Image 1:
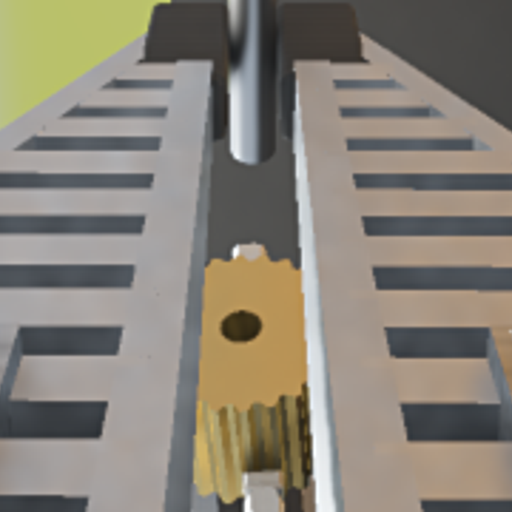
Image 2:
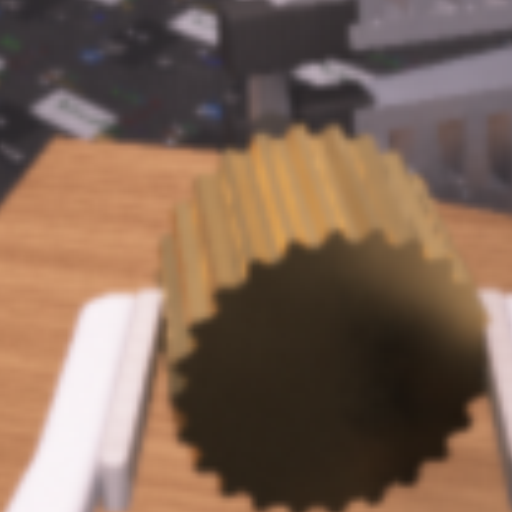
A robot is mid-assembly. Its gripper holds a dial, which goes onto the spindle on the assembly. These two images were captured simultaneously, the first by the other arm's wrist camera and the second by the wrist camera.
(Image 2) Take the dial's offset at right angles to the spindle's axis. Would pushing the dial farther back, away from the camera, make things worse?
No

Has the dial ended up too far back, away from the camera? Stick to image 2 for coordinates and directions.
No

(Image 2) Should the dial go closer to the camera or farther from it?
Farther

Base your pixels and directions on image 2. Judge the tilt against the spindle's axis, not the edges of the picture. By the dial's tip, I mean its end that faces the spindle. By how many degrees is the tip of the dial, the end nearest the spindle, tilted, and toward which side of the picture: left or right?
7° to the left

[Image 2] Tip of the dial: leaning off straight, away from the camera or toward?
Toward

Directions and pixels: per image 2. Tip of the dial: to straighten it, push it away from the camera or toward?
Away

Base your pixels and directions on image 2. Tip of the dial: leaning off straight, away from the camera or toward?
Toward

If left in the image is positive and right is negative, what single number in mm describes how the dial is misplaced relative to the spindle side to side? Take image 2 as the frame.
-2 mm

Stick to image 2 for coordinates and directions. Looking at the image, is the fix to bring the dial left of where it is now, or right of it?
The fix is to bring it left.

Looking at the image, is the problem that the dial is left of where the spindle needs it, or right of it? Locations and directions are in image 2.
It's right of it.
